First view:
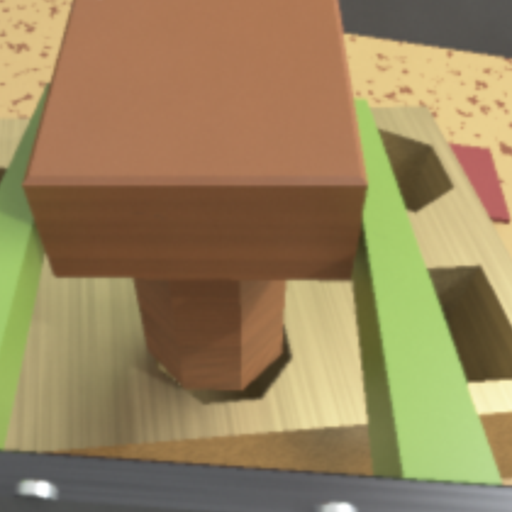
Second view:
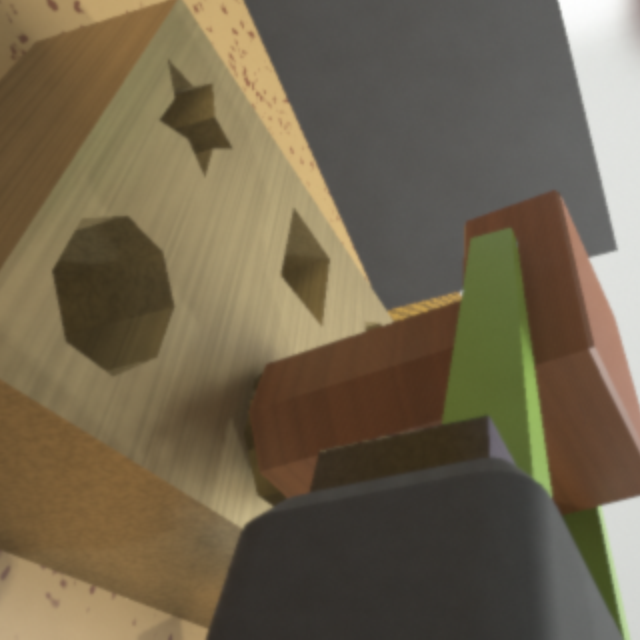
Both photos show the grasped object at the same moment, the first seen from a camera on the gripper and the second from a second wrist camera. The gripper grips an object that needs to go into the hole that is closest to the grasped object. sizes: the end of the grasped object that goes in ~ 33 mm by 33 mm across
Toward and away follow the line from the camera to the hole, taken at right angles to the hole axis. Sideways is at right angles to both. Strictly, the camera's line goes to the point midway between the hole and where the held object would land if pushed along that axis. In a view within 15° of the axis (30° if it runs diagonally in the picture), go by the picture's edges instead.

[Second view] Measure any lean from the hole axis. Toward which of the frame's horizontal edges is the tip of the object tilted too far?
Toward the bottom edge
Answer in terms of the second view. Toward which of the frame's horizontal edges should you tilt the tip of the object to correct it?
Toward the top edge
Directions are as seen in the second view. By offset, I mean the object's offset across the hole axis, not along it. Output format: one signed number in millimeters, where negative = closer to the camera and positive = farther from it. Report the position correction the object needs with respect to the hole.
1
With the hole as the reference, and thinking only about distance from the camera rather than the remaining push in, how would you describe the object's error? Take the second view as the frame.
Closer to the camera than the target
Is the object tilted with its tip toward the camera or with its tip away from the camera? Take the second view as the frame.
It's tilted 8° with its tip away from the camera.
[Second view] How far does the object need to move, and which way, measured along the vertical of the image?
2 mm toward the bottom
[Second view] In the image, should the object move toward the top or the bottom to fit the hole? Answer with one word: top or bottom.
bottom
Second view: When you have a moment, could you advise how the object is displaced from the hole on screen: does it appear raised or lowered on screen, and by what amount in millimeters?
Raised, 2 mm
